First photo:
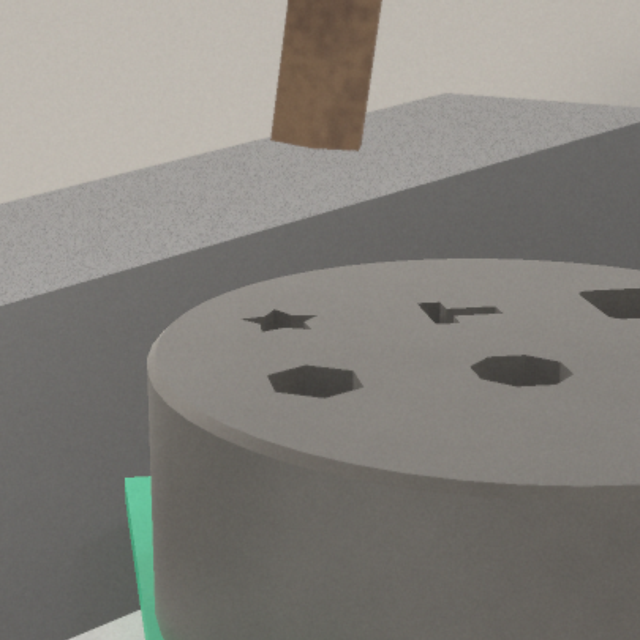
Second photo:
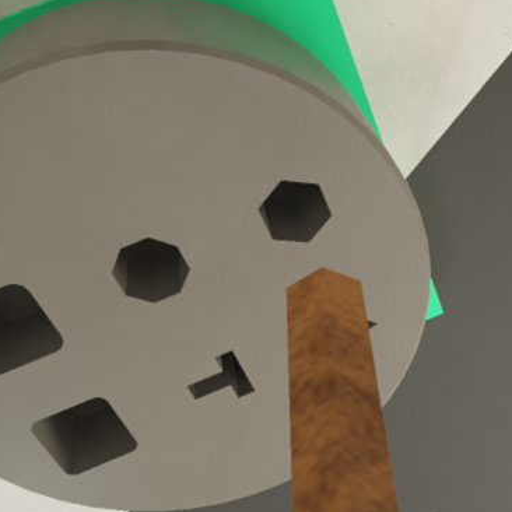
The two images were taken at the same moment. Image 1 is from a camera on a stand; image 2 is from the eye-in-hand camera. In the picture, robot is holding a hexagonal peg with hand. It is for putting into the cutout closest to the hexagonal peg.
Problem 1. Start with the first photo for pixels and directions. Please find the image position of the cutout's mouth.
(314, 381)
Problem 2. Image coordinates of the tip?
(316, 143)
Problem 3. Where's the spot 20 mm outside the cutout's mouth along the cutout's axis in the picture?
(315, 280)
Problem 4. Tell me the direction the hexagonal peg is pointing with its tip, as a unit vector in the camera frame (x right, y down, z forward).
[-0.09, 0.95, 0.29]
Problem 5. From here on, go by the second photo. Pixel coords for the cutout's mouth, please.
(295, 212)
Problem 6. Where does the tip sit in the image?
(325, 302)
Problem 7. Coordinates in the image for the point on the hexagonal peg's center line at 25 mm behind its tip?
(332, 379)
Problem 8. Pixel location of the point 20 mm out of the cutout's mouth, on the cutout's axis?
(306, 246)
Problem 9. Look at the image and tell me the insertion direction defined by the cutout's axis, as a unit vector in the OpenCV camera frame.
[-0.26, -0.50, 0.83]
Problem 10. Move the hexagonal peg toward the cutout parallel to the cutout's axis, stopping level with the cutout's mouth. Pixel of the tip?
(296, 212)
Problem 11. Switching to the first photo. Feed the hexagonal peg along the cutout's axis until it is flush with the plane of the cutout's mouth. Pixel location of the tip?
(314, 380)
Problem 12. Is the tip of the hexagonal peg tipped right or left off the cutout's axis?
left
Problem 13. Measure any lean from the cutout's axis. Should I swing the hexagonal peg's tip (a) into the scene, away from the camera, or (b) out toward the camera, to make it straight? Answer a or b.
a
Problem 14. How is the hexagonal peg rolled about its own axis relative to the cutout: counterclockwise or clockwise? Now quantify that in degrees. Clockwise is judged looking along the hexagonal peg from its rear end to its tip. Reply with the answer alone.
clockwise, 16°
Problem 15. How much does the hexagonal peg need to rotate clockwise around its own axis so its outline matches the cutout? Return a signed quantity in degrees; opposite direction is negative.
-16
